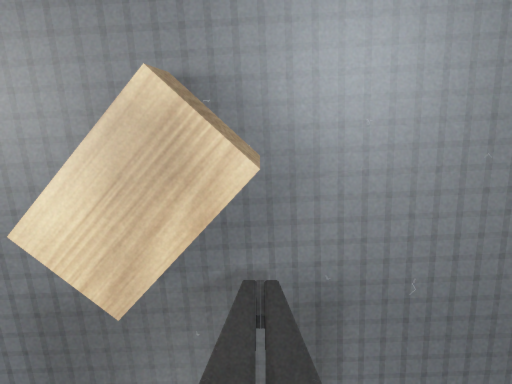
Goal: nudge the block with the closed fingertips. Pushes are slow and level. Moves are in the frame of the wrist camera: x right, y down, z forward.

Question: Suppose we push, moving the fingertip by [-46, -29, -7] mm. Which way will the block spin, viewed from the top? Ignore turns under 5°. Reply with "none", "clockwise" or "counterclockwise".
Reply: clockwise

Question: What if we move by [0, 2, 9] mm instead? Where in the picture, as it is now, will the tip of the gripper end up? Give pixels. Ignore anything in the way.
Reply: [260, 285]
